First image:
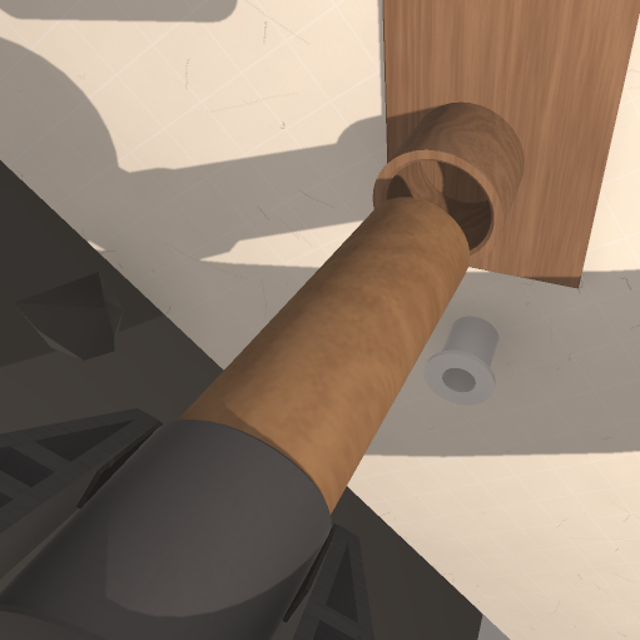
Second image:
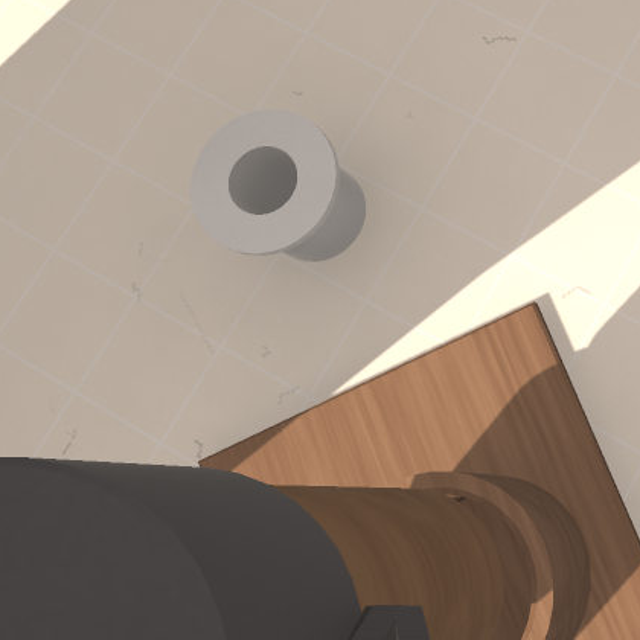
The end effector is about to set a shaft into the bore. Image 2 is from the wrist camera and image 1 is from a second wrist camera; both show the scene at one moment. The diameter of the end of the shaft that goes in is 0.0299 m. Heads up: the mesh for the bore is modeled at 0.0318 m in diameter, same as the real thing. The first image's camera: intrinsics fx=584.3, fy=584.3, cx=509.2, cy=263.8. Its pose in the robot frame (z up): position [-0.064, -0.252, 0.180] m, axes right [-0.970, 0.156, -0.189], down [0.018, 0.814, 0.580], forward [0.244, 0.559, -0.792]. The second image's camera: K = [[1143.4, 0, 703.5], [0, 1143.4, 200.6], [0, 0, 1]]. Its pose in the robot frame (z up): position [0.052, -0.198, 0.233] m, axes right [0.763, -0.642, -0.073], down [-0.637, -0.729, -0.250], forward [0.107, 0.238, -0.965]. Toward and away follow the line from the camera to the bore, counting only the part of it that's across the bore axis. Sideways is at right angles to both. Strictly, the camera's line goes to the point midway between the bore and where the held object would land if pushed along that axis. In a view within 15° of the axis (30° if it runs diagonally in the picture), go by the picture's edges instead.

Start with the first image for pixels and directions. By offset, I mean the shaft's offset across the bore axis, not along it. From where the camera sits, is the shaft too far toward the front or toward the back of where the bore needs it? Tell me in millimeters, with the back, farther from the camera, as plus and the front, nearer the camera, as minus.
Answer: +2 mm

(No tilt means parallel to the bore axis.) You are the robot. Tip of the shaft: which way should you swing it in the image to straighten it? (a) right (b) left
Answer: b

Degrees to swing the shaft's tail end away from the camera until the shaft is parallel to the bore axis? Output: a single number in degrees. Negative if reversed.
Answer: 0.3
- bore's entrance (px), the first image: (437, 212)
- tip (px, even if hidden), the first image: (419, 243)
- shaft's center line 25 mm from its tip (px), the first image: (380, 296)
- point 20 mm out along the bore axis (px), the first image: (415, 251)
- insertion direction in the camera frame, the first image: [0.19, -0.58, 0.79]
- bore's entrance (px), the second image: (434, 594)
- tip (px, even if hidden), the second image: (407, 590)
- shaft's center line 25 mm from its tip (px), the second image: (358, 605)
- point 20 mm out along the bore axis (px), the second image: (393, 606)
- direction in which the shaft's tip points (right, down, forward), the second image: [0.00, 0.25, 0.97]
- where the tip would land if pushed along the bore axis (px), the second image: (434, 583)
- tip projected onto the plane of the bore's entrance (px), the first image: (434, 216)

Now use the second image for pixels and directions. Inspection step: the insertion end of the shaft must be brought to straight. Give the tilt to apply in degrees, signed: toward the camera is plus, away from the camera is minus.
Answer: 4.1°
